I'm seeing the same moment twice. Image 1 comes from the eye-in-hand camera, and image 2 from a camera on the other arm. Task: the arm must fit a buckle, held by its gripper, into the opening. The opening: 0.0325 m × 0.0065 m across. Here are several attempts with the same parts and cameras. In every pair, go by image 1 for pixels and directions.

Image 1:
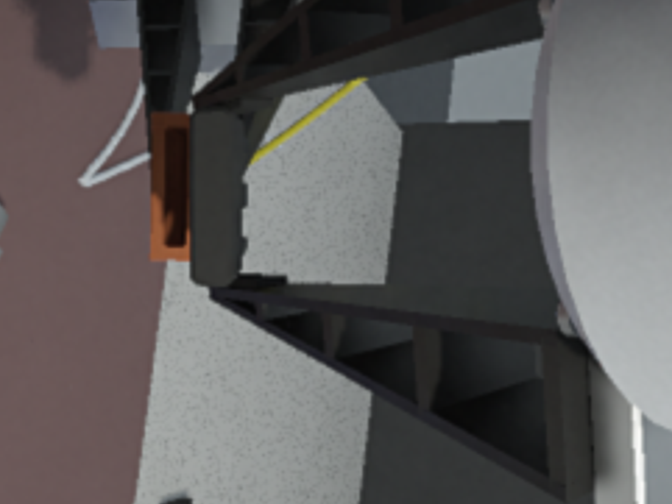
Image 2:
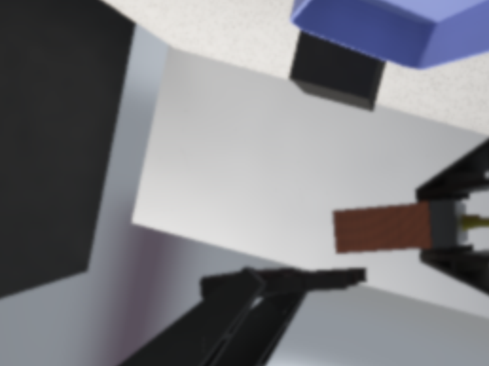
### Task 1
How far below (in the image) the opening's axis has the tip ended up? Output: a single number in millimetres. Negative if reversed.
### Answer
2.0

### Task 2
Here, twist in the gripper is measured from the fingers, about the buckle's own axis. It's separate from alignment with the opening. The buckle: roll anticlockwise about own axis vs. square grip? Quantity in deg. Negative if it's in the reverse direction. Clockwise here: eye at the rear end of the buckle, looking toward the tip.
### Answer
-5

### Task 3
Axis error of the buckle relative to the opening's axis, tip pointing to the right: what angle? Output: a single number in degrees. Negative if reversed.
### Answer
0

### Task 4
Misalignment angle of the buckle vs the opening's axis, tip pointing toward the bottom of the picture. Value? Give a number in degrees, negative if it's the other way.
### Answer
0

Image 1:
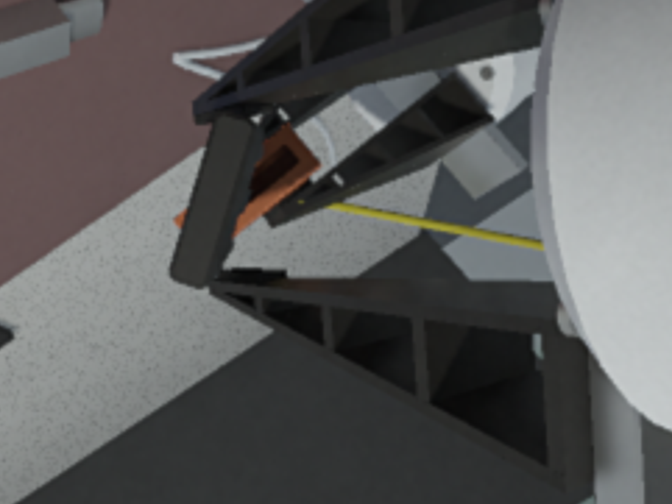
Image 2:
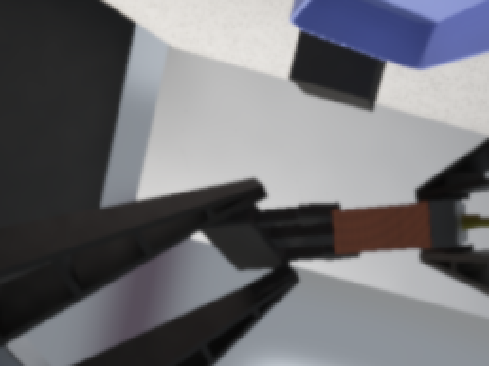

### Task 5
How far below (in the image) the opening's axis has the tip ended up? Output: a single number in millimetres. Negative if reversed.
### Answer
1.5

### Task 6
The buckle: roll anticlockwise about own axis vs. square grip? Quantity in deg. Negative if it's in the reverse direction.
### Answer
-22

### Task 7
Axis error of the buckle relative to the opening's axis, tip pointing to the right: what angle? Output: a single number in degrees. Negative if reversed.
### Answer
0

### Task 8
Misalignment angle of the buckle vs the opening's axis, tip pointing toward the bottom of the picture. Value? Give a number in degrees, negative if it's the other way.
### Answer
0
